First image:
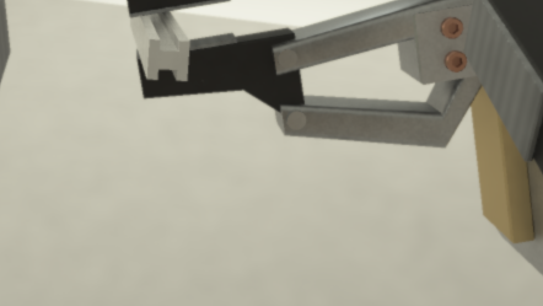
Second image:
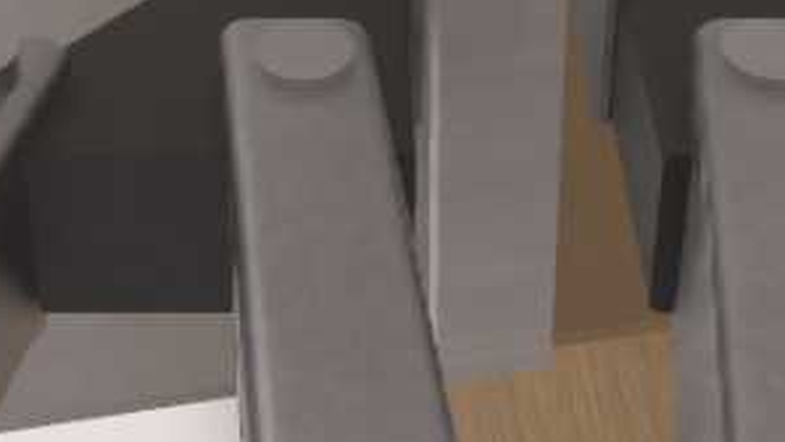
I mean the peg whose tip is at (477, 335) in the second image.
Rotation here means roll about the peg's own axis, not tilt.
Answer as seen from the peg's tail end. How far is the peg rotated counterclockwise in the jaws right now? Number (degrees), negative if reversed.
13
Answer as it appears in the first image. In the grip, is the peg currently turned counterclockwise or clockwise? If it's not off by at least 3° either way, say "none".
Clockwise
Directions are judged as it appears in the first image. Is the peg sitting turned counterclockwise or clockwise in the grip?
Clockwise
